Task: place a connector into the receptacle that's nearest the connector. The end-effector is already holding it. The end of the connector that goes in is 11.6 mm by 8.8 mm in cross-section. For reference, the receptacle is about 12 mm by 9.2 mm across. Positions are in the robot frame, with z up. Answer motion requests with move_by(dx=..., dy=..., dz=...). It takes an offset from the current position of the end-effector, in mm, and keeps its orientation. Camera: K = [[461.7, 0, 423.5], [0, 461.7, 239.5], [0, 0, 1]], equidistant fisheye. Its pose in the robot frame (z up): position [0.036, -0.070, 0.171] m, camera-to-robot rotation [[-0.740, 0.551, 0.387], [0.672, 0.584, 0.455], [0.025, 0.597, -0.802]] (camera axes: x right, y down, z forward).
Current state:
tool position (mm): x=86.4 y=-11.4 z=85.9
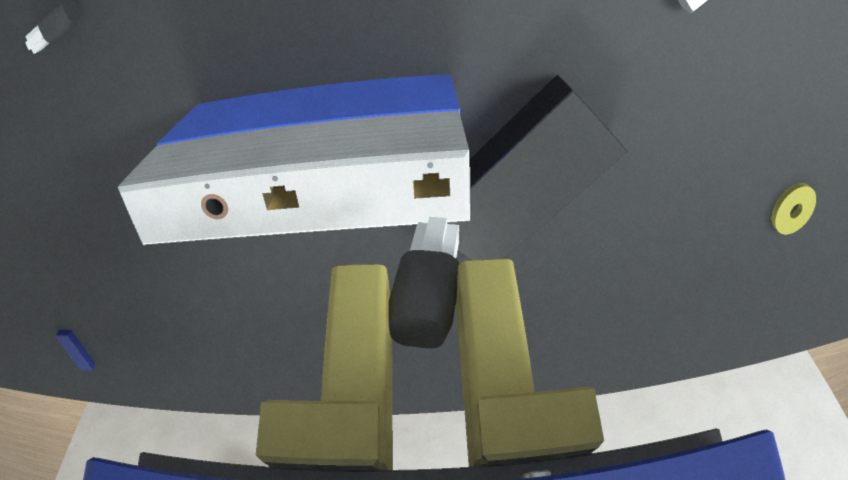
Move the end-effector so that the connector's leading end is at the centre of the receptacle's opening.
move_by(dx=-0.1, dy=-1.7, dz=-22.3)
